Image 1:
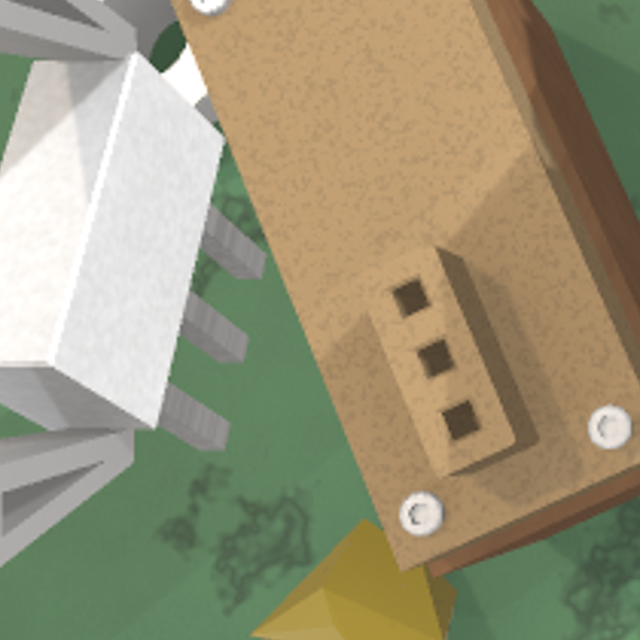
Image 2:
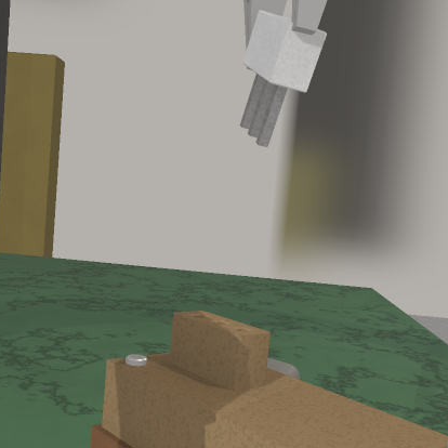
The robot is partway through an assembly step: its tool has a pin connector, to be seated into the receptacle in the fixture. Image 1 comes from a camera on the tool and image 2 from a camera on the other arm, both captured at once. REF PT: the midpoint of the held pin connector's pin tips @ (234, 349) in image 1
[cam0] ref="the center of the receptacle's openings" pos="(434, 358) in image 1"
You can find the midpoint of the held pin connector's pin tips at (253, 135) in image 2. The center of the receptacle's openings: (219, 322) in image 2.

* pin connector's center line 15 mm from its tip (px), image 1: (140, 278)
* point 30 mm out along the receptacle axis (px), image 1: (350, 344)
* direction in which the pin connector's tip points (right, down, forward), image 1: [0.22, 0.45, 0.86]
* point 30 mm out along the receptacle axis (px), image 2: (230, 203)
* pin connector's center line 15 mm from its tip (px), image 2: (272, 76)
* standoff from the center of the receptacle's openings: 47 mm
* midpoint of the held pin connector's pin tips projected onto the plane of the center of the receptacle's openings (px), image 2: (235, 321)
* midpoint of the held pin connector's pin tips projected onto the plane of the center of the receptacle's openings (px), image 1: (396, 371)
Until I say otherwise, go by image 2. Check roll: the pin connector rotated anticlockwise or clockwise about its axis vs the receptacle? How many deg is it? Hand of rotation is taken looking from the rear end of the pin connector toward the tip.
clockwise, 24.9 degrees
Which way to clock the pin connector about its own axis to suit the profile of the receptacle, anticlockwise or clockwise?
anticlockwise
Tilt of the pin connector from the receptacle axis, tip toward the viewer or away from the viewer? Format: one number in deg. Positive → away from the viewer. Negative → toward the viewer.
15.8
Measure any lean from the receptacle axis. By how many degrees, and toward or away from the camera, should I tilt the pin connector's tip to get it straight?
15.8 degrees, toward the camera.
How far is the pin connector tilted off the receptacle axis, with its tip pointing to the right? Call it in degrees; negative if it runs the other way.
-12.6
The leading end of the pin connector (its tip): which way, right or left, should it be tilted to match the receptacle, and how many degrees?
Right, 12.6°
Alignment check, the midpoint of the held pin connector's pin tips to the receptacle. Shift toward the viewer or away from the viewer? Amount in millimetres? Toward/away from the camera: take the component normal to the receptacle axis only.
toward, 3 mm
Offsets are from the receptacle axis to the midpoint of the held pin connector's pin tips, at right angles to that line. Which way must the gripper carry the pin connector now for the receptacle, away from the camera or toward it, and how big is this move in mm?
Toward the camera, 3 mm.
